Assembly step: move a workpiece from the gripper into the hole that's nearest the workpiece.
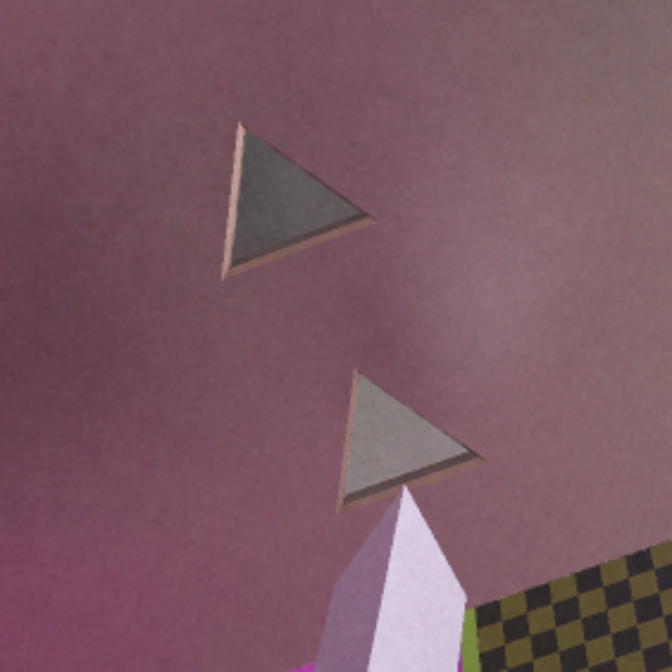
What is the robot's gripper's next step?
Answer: Tilt the workpiece's rear end 3° right and 4° away from the camera, pivoting on its leading end. Roll it 25° counterclockwise, as seen from its rear end. Move the workpiece 2.2 mm left. Then guide it straight in.
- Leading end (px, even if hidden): (402, 552)
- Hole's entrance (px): (393, 449)
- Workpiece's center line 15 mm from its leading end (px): (385, 643)
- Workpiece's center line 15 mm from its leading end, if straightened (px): (391, 654)
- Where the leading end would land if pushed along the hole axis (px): (413, 450)
